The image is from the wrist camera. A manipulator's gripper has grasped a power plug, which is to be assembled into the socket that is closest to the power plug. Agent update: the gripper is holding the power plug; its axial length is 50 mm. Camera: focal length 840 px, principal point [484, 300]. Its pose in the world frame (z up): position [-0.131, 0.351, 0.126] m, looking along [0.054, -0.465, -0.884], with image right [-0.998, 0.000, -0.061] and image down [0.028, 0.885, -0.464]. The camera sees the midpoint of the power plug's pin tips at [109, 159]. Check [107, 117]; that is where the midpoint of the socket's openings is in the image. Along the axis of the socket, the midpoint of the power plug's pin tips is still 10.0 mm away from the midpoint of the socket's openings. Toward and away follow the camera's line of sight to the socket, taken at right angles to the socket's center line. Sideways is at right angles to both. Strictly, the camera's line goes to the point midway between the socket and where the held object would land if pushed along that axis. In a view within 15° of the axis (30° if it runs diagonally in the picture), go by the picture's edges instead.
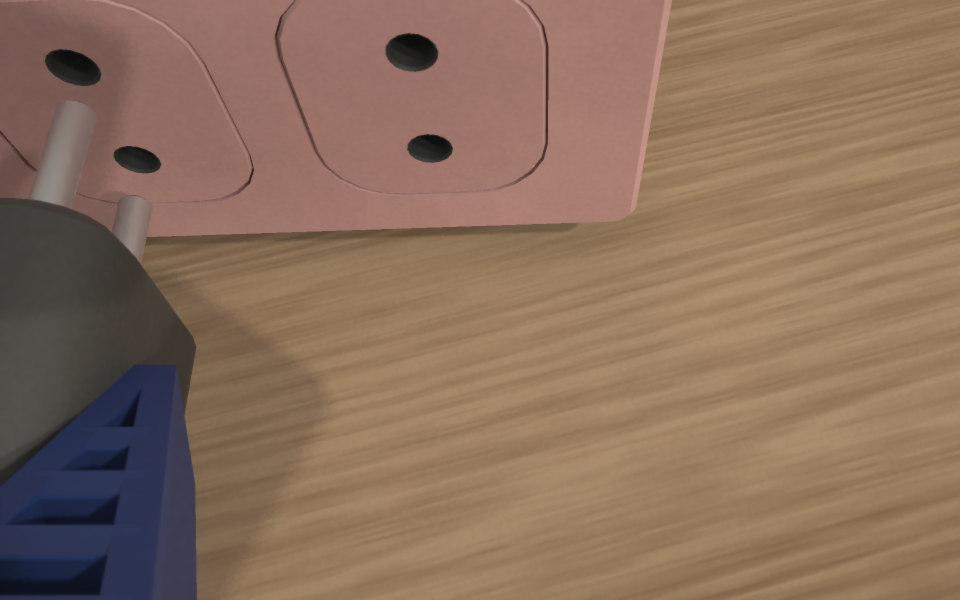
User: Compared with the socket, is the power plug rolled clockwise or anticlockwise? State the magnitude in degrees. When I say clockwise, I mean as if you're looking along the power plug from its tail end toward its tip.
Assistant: 4 degrees clockwise
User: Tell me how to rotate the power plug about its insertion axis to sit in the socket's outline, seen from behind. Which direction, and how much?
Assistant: Counterclockwise, 4 degrees
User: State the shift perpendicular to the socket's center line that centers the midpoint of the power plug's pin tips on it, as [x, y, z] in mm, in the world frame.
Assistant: [4.0, 0.0, -3.5]
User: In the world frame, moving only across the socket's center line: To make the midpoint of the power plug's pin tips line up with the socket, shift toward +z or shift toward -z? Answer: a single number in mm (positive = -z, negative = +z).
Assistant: 3.5
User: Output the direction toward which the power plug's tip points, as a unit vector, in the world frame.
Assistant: [0.00, -1.00, 0.00]
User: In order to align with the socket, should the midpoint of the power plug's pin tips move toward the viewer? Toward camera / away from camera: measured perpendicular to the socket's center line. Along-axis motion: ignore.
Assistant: No
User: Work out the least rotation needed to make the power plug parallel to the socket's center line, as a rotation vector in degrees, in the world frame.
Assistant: [0, 0, 0]
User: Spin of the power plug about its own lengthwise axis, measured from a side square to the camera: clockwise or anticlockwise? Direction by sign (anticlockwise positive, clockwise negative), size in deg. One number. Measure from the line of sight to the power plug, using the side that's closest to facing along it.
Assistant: 29
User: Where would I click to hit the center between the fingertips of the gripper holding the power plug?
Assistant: [46, 426]
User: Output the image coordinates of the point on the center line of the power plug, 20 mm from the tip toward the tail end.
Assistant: [73, 298]
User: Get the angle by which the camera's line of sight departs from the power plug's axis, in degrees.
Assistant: 56
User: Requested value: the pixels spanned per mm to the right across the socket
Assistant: 8.2
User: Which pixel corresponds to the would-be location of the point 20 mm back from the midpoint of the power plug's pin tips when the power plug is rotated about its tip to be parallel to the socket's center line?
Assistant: [73, 298]
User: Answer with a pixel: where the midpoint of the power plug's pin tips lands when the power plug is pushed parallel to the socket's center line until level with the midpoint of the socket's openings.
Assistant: [124, 98]
